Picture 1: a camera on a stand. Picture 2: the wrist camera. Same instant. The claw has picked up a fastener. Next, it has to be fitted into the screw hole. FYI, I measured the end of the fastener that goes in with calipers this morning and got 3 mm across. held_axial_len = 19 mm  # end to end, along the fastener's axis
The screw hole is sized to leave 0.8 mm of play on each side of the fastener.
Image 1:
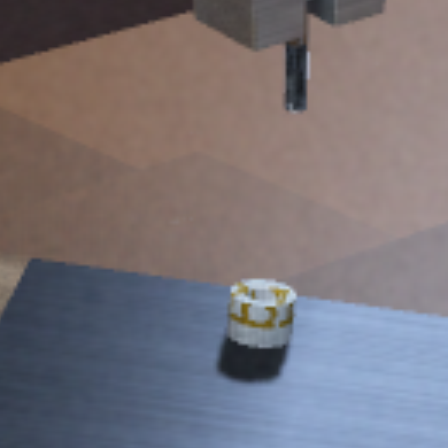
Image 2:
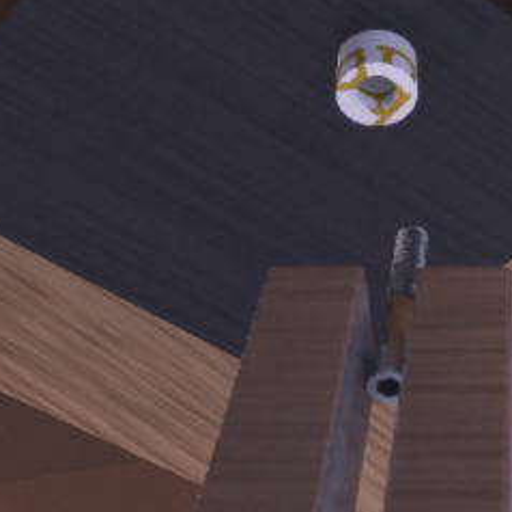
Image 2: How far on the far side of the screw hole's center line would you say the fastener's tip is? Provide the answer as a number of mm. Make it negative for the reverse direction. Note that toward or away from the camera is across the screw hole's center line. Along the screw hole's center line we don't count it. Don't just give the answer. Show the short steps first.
Image 2: tip at (412, 236), screw hole at (376, 94)
Image 1: tip at (296, 108), screw hole at (263, 292)
Let g be the gap along the axis, d the offset away from image 2's camera, and s the offset to the right in image 2
s ≈ 3.5 mm
In image 2 it looks 13.5 mm out along the axis: 0.62 g + 0.78 d - 0.01 s = 13.5
In image 1 it looks 24.1 mm out along the axis: 0.92 g - 0.33 d + 0.22 s = 24.1
Solving: g = 24.6 mm, d = -2.2 mm
Final answer: -2.2
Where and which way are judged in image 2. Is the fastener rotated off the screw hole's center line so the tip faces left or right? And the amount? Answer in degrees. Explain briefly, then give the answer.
Tip at (412, 236)
10 mm back along its center line: (401, 312)
If it were straight, that would be at (414, 312)
The difference has a component of 12.7 px left
At about 11.06 px/mm, that's 12.7 / 11.06 = 1.1 mm
Its back end leans asin(1.1 / 10) = 6° that way, so its tip points right
Final answer: 6° right
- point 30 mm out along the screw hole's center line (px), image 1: (286, 78)
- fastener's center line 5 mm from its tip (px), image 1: (296, 73)
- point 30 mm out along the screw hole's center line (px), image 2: (375, 294)
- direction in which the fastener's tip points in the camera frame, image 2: [0.00, -0.60, 0.80]
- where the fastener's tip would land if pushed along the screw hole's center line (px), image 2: (409, 77)
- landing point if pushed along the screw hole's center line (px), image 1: (277, 282)
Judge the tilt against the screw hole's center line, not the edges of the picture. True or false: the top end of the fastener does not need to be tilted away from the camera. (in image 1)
False
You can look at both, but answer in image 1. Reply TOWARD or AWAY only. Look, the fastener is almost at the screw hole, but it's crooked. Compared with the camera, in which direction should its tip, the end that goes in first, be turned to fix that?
TOWARD
